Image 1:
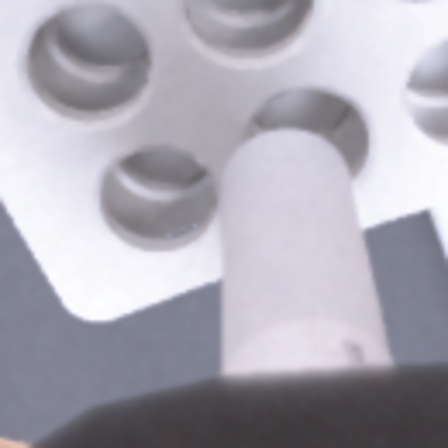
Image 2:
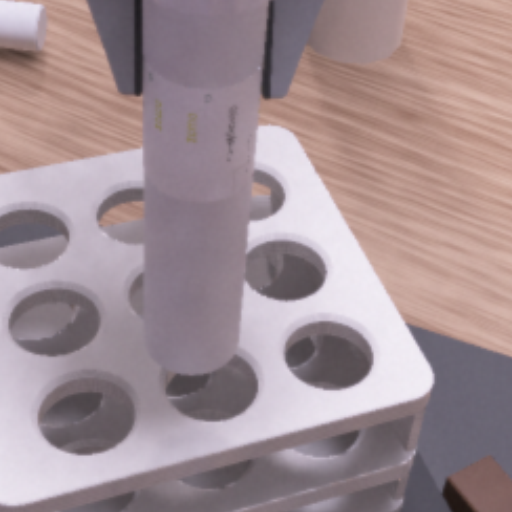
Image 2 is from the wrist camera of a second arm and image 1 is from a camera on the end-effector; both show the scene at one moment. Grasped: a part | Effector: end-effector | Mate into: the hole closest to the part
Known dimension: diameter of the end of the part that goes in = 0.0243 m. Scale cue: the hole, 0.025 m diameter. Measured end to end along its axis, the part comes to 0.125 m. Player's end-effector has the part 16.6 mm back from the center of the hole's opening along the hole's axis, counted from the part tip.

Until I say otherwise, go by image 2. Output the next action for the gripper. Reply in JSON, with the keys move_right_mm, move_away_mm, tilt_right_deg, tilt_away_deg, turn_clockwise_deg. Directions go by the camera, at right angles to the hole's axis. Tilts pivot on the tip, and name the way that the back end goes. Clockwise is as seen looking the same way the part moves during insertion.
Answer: {"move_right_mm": 5.7, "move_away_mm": 0.3, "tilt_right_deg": 0, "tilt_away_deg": 2, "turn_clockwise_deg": 0}
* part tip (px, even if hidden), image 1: (285, 184)
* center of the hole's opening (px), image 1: (309, 148)
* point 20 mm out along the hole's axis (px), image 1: (316, 189)
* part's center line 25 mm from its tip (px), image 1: (293, 251)
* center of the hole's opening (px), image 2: (211, 380)
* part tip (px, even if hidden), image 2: (191, 339)
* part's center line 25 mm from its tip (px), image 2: (194, 275)
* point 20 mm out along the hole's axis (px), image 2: (214, 330)
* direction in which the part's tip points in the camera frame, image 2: [-0.09, 0.66, 0.75]
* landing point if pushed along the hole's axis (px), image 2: (190, 380)
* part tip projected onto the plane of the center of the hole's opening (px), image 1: (281, 150)
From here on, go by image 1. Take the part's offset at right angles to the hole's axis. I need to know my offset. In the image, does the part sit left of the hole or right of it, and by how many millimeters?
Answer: Left of it, 5.7 mm
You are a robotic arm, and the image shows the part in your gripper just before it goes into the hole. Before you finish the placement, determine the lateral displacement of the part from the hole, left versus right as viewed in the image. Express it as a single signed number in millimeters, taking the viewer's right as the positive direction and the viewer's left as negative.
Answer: -5.7 mm
